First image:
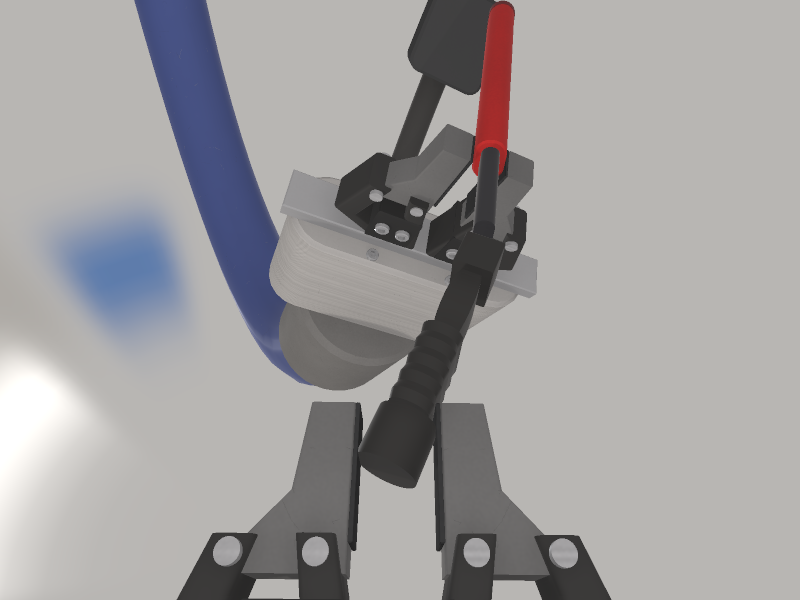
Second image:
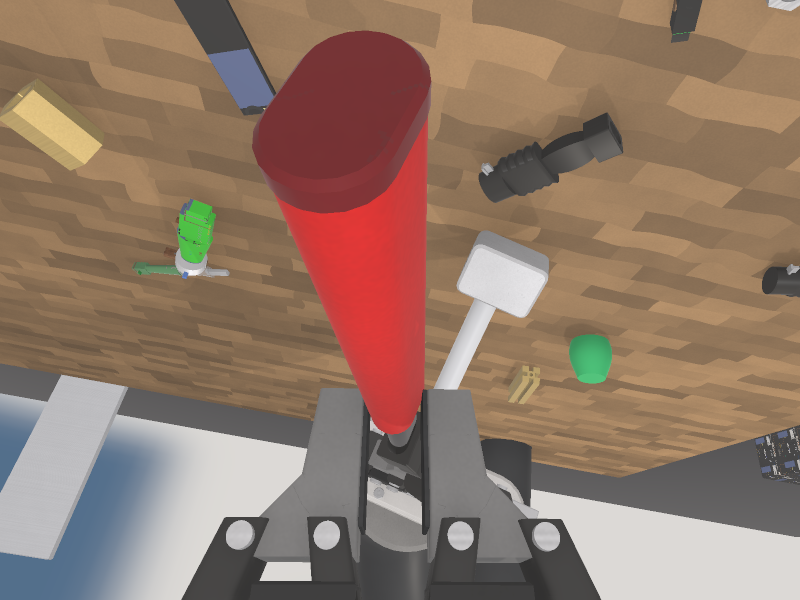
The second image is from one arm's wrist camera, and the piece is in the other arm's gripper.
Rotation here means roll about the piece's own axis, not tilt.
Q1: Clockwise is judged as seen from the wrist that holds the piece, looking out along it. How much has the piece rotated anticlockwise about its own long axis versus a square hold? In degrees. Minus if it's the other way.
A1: 0
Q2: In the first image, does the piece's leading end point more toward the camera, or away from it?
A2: away
